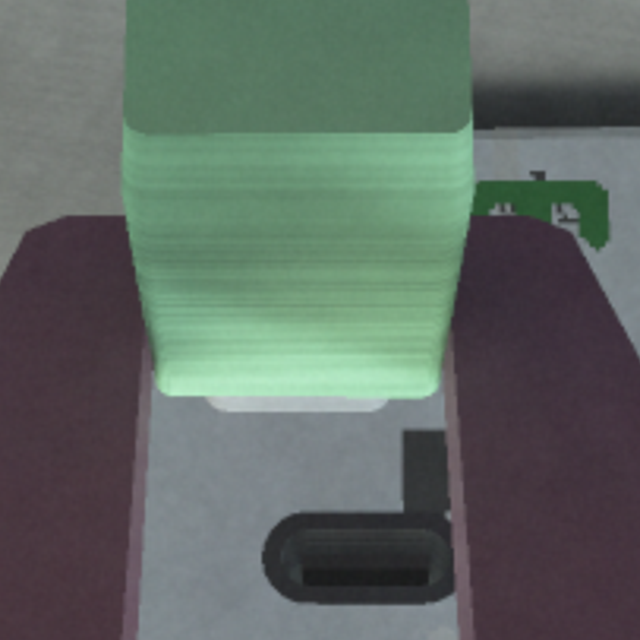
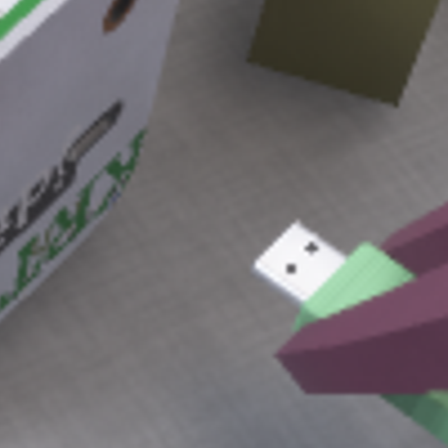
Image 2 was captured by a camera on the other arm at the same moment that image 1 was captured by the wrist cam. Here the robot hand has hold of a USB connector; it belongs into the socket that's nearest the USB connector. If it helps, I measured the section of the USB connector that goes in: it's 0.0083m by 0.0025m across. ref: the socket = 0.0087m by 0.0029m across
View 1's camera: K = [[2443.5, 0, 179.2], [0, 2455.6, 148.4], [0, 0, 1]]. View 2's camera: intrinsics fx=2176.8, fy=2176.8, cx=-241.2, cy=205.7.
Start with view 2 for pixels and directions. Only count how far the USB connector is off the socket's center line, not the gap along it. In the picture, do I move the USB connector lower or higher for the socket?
Move it lower in the picture.

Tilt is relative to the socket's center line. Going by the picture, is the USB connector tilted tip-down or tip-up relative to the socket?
tip-up

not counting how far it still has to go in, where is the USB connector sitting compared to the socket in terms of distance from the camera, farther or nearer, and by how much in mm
farther, 4 mm

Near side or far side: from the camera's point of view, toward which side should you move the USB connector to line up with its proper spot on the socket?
Near side
